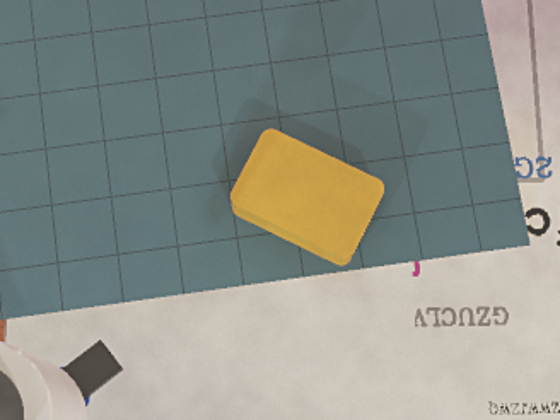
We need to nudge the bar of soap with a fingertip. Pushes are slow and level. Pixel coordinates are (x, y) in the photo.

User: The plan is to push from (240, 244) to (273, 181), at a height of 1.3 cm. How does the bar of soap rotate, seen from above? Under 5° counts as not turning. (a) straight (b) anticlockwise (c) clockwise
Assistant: c

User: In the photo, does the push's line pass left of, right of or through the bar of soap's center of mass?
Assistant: Left of it

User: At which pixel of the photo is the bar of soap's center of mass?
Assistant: (306, 197)
